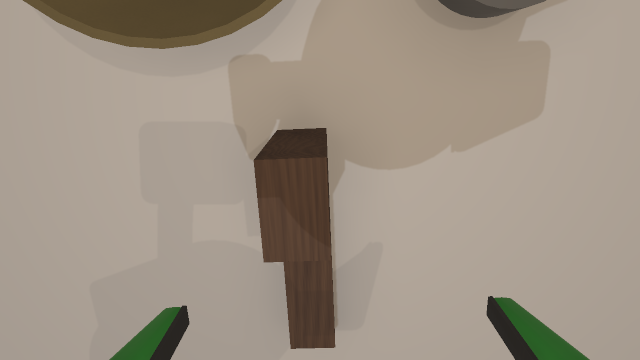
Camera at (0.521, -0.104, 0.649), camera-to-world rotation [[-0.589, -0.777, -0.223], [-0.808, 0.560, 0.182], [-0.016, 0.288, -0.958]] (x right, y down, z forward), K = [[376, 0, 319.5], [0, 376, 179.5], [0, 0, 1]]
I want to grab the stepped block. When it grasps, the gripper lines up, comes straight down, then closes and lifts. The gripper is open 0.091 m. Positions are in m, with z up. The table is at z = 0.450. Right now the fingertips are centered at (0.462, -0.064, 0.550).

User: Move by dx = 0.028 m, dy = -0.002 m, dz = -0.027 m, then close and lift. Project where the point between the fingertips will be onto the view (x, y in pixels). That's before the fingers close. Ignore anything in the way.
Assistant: (293, 203)

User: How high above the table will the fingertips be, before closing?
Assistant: 0.073 m

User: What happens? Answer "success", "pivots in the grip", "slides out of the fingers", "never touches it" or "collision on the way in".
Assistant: never touches it
